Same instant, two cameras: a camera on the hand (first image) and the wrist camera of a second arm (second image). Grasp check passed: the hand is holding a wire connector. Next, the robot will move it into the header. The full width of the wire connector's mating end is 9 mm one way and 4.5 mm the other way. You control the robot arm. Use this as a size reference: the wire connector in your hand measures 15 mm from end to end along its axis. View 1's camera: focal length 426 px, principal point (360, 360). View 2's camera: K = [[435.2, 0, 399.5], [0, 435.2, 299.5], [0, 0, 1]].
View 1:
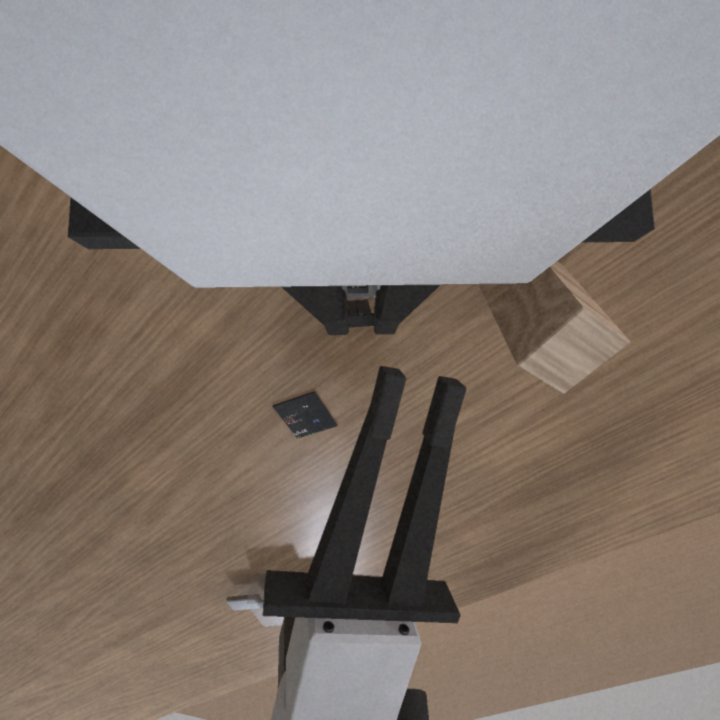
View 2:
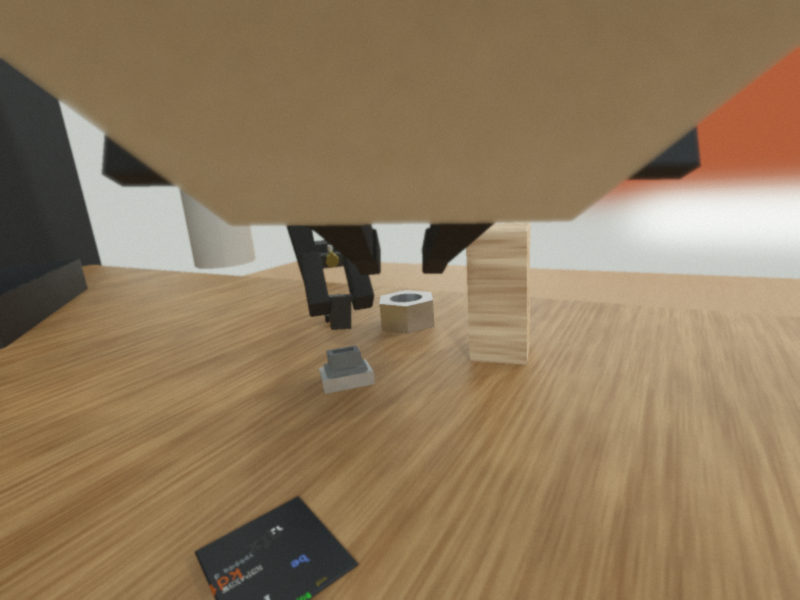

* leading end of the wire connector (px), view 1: (357, 304)
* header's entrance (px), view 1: (357, 288)
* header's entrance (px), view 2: (343, 350)
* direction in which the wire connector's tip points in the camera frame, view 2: [-0.01, 0.98, 0.19]
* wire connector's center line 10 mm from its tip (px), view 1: (360, 315)
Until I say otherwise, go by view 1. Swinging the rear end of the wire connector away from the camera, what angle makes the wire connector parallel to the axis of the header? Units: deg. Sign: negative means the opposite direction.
-2
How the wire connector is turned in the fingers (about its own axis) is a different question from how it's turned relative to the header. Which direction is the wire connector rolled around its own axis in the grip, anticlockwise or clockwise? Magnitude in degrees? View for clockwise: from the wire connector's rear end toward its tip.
0°
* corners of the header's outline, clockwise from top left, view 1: (346, 282), (368, 282), (368, 293), (347, 293)
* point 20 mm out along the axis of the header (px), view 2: (337, 307)
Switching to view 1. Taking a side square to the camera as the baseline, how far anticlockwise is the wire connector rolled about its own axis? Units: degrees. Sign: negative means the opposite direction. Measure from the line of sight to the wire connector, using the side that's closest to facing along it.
-11
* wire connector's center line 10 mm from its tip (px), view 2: (340, 306)
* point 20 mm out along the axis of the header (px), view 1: (357, 307)
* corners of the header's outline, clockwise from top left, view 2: (331, 350), (352, 347), (354, 350), (333, 353)
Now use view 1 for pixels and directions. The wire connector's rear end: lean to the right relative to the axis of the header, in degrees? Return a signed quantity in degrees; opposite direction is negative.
6
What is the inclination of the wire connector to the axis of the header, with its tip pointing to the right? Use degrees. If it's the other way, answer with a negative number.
-6
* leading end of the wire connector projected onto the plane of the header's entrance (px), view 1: (357, 293)
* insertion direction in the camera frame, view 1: [-0.01, -0.54, 0.84]
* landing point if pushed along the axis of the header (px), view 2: (343, 352)
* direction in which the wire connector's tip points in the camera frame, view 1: [-0.11, -0.57, 0.82]
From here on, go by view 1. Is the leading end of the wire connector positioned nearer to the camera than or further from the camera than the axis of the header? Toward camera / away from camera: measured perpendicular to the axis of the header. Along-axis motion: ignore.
further
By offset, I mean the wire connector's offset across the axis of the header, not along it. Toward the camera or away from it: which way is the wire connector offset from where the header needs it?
Away
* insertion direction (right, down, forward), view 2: [0.10, 0.98, 0.19]
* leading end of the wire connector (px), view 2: (340, 328)
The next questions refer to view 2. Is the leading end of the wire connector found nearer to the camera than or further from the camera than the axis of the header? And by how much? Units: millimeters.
nearer, 2.8 mm
